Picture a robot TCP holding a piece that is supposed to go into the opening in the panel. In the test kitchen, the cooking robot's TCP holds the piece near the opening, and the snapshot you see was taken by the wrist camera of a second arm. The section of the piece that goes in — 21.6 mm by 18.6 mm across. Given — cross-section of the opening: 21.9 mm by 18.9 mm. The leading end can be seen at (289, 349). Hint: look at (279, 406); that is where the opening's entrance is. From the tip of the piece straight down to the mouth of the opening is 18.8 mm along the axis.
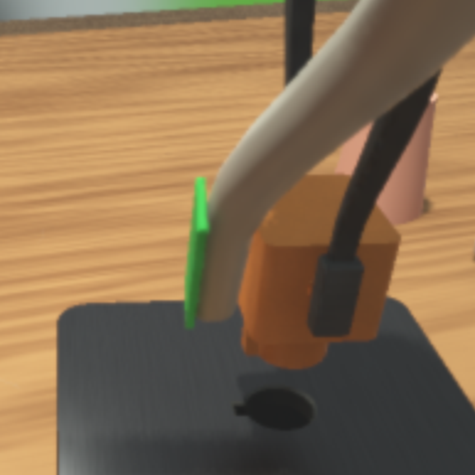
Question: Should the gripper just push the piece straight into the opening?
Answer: Yes. It's lined up and straight, so push it straight in.
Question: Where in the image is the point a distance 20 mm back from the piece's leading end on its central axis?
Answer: (301, 279)
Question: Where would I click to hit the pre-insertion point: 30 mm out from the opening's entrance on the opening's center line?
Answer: (295, 311)
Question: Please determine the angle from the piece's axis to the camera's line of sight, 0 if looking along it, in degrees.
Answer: 57
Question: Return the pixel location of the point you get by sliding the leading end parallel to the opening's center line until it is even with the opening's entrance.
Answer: (279, 406)
